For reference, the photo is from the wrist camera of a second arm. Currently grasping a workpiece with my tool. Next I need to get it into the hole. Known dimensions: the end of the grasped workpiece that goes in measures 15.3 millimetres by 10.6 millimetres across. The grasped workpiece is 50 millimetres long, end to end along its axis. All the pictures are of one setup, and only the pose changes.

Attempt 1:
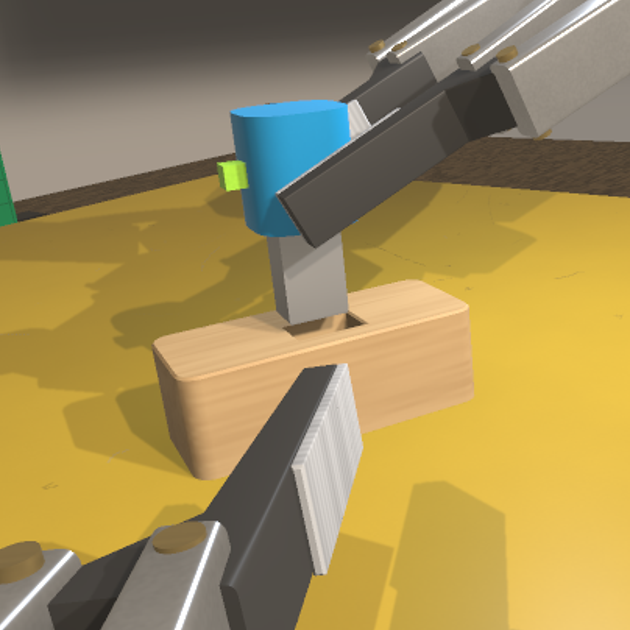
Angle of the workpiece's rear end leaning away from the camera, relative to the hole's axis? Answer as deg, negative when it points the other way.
-1
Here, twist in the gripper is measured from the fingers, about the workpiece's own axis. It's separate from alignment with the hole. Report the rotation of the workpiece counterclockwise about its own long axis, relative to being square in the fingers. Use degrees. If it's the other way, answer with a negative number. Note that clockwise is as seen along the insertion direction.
0
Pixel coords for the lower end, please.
(312, 313)
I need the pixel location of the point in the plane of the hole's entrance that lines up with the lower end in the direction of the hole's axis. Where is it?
(313, 322)

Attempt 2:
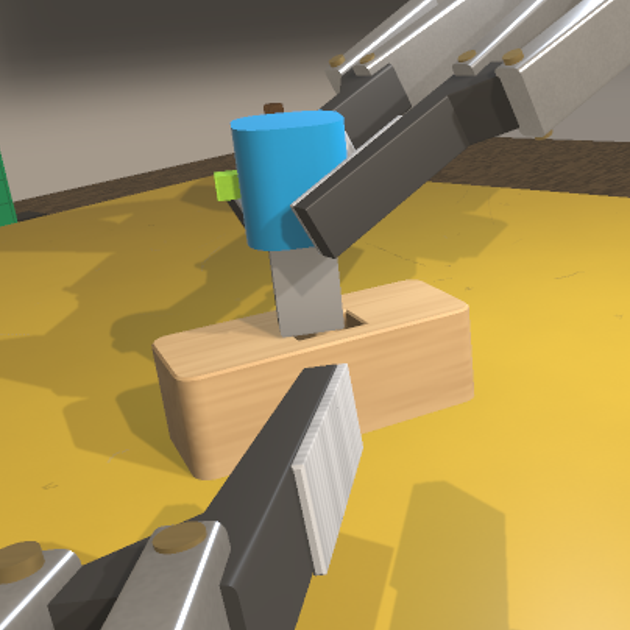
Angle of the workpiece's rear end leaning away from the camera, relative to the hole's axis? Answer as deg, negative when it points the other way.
-2
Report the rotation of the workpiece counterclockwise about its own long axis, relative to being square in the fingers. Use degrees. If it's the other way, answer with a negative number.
-25
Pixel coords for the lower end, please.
(310, 326)
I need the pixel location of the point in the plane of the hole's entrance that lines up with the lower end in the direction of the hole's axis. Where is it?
(310, 327)

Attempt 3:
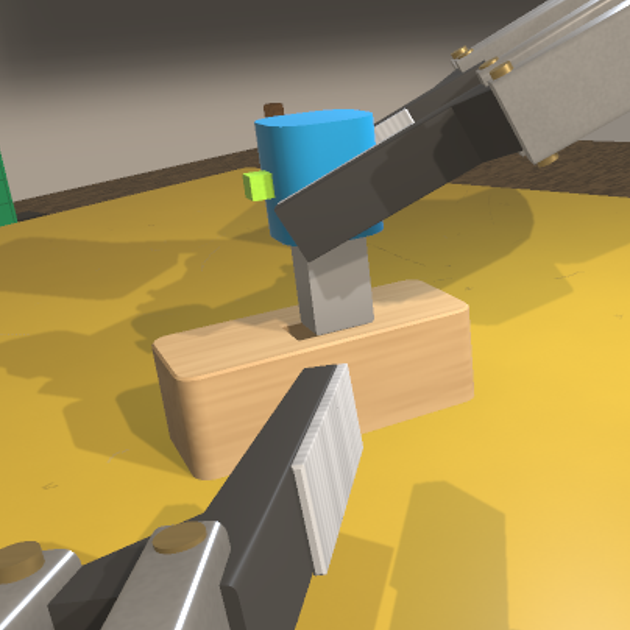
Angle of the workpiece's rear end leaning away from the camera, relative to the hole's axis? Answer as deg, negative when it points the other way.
0
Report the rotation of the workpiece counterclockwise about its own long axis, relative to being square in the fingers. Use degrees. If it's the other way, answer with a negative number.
+24
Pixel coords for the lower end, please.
(337, 323)
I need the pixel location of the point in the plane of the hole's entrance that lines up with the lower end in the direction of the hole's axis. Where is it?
(337, 323)

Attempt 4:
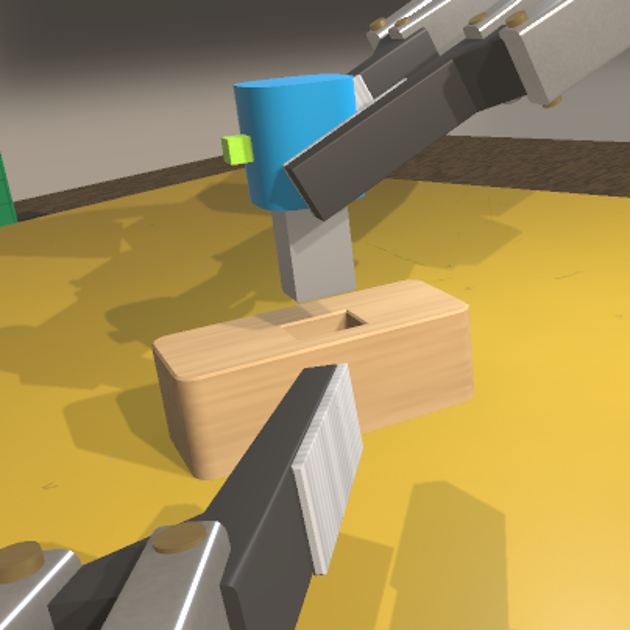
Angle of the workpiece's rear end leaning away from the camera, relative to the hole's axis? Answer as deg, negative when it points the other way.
0
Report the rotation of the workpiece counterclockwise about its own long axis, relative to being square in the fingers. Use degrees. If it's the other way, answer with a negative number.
0
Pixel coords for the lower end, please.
(319, 291)
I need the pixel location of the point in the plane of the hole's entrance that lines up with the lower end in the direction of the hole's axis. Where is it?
(323, 324)

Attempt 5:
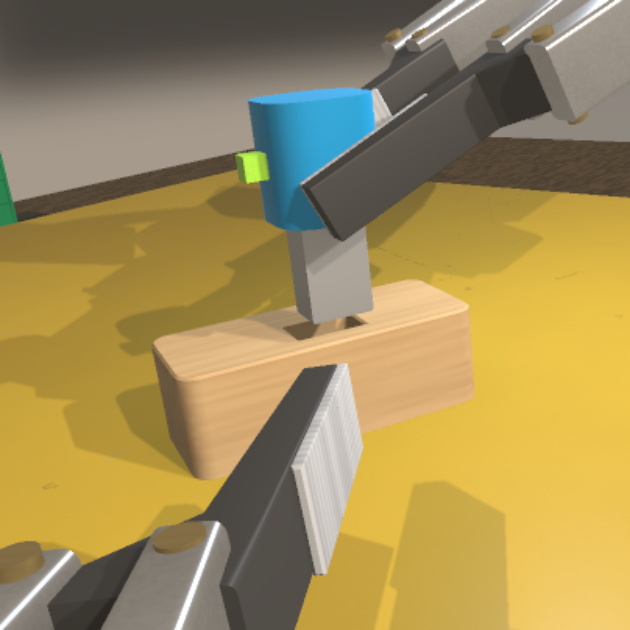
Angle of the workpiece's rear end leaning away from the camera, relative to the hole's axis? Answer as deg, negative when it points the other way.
0
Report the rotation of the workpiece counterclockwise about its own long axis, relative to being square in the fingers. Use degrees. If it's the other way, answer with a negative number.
0
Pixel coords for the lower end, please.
(335, 311)
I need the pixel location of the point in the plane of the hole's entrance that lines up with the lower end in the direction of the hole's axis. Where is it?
(338, 334)

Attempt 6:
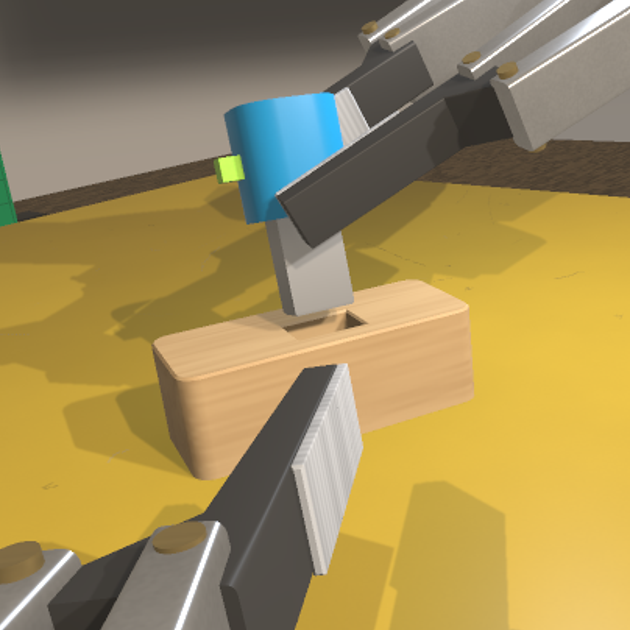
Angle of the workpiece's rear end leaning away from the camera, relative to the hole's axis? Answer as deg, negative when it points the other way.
+12
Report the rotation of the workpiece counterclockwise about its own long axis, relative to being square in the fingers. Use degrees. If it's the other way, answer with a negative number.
0
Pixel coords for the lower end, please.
(319, 308)
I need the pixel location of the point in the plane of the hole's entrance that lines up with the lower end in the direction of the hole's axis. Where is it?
(320, 322)

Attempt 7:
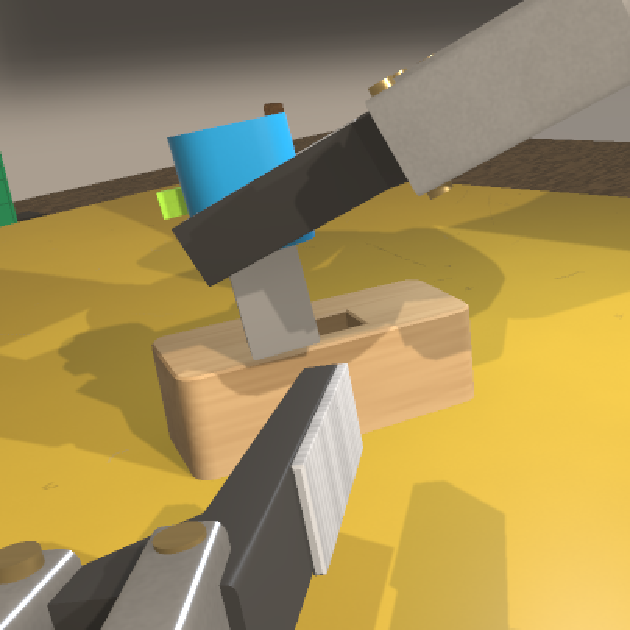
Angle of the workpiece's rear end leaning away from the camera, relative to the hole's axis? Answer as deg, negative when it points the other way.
+6
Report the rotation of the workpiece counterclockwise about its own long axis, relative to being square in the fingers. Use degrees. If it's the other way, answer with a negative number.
+25
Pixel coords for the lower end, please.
(284, 346)
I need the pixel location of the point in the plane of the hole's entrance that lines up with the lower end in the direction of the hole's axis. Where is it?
(286, 355)
